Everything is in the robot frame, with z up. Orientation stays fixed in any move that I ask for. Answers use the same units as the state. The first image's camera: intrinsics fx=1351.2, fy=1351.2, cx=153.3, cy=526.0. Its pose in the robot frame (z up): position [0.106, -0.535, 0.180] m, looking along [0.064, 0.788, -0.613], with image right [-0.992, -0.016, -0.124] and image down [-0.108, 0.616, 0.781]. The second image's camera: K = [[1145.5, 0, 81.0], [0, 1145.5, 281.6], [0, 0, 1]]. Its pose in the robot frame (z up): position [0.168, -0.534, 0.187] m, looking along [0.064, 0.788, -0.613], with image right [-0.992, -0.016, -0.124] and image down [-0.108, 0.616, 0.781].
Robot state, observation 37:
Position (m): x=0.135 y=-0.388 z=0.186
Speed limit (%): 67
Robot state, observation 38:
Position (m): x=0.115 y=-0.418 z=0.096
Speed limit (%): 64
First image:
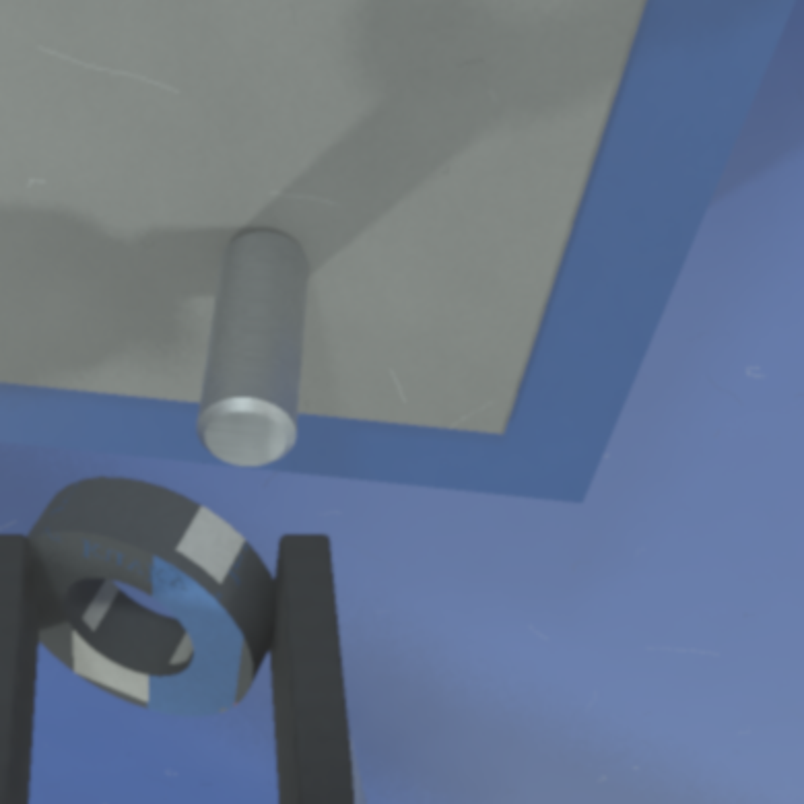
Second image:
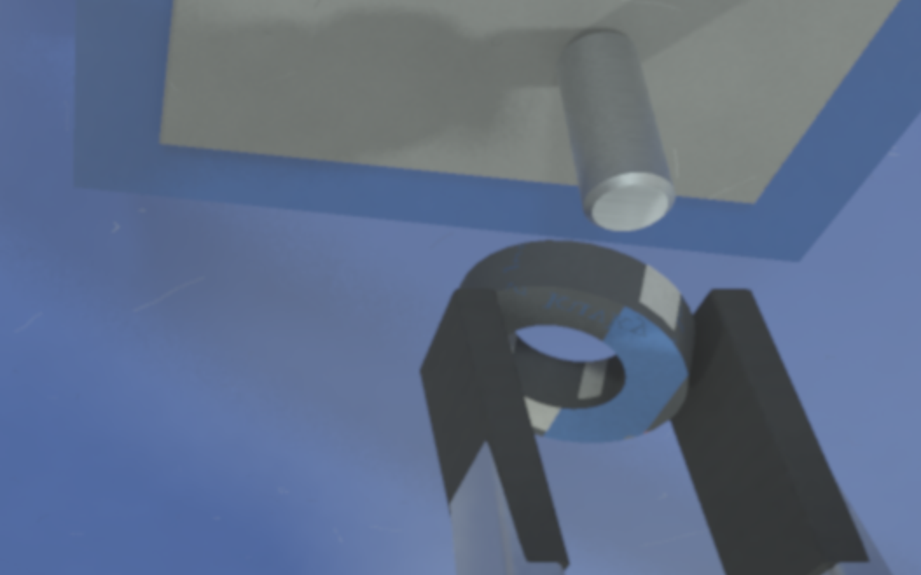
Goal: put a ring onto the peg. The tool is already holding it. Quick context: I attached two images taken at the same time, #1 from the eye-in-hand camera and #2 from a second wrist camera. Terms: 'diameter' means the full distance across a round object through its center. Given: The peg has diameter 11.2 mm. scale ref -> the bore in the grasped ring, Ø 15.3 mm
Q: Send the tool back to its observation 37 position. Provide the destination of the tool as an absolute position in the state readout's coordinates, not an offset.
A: x=0.135 y=-0.388 z=0.186

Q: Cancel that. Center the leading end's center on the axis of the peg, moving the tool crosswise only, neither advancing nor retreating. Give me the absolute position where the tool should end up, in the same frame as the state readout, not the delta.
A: x=0.107 y=-0.424 z=0.096
